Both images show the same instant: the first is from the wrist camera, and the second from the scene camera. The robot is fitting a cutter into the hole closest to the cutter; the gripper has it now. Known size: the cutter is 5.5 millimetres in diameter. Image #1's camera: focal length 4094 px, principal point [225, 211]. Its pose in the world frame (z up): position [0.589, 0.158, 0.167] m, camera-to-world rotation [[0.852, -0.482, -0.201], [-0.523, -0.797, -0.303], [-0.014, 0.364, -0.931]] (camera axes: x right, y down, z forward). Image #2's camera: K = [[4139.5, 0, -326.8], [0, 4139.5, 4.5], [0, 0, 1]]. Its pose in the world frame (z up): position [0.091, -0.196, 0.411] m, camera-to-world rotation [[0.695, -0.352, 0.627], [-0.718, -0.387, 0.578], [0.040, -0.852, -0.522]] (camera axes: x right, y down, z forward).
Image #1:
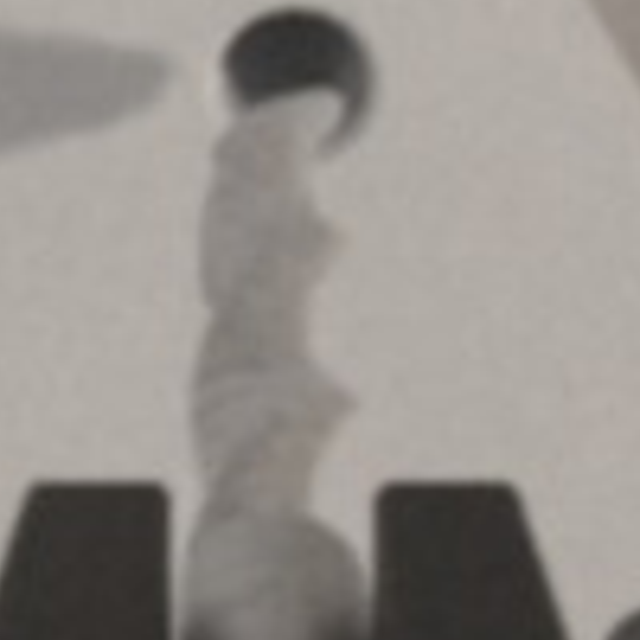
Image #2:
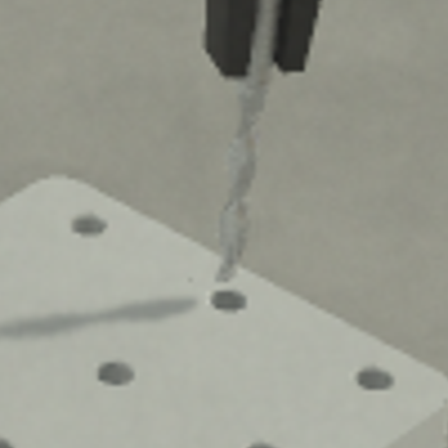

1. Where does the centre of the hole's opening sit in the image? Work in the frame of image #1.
[293, 84]
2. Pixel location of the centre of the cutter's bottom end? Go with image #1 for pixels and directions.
[276, 131]
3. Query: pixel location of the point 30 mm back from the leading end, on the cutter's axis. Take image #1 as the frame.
[274, 473]
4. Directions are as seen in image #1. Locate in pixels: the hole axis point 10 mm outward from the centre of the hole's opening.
[293, 177]
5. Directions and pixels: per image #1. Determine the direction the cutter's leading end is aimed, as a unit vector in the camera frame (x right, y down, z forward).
[0.01, -0.36, 0.93]
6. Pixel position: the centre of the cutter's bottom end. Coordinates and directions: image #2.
[226, 275]
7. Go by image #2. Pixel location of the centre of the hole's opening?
[226, 299]
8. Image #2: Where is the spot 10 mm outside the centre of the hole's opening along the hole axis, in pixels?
[233, 248]
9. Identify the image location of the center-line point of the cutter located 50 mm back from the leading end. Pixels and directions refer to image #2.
[261, 15]
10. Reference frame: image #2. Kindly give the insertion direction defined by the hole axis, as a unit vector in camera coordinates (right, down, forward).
[-0.04, 0.85, 0.52]
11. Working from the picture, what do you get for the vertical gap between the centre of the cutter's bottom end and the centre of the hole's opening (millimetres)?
4.9 mm
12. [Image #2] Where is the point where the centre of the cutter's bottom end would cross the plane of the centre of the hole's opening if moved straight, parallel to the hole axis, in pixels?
[223, 299]
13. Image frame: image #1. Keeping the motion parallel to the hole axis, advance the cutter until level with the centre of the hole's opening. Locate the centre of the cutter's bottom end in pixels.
[277, 87]
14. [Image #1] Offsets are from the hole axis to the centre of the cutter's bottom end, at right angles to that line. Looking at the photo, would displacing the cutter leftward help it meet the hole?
No
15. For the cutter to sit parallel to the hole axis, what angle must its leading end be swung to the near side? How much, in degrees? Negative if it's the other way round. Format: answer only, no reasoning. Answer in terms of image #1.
0.0
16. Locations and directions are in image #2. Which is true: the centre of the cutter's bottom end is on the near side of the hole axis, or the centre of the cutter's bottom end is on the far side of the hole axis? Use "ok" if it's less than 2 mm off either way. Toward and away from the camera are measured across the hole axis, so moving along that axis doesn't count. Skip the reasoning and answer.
ok
